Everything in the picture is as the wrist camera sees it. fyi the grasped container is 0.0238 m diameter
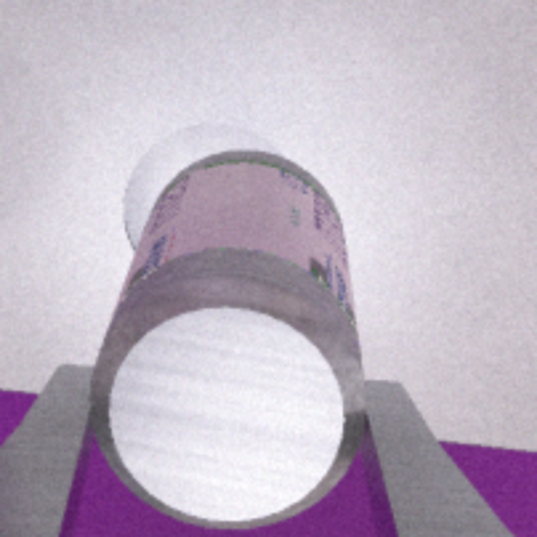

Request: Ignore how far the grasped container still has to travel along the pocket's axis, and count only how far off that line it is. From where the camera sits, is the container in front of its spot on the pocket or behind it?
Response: in front
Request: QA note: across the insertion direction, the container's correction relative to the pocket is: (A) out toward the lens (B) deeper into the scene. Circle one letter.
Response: B
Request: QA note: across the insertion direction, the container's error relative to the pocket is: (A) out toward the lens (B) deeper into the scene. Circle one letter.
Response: A
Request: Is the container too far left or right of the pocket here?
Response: right
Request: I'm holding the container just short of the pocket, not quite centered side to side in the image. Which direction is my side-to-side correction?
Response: Leftward.
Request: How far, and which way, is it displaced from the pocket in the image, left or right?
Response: 4.1 mm right
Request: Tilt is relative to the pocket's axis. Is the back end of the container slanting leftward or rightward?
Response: It slants leftward.
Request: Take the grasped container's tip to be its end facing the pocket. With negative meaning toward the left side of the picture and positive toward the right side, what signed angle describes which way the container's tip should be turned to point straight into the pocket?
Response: -3°
